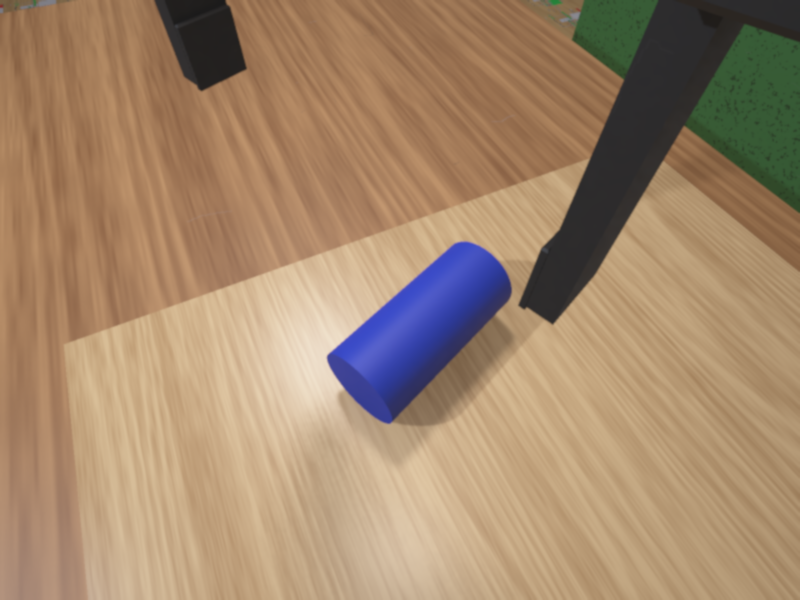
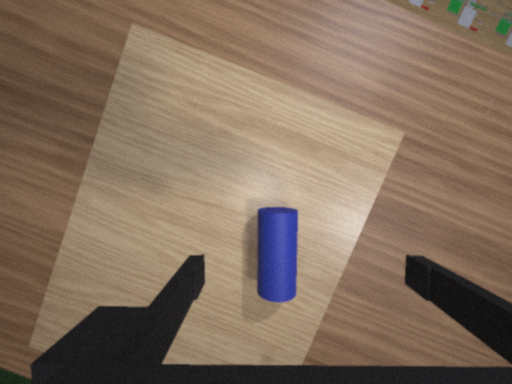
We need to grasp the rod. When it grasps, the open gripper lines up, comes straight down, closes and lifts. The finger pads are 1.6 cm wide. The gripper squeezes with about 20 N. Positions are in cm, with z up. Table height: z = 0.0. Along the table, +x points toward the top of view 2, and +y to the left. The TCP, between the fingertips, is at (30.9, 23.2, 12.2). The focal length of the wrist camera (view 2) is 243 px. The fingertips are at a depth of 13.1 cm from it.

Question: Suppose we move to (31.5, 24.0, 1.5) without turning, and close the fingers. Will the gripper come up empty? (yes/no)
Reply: no

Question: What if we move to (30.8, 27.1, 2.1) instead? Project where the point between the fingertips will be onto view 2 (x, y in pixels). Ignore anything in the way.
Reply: (243, 226)

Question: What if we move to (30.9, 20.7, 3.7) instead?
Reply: (314, 229)

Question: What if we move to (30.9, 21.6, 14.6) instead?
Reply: (351, 291)

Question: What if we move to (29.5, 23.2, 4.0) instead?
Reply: (286, 245)

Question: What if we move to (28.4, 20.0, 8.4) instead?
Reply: (339, 281)

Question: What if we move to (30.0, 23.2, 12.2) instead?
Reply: (303, 284)

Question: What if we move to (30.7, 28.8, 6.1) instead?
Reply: (218, 238)

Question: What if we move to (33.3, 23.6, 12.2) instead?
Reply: (297, 225)
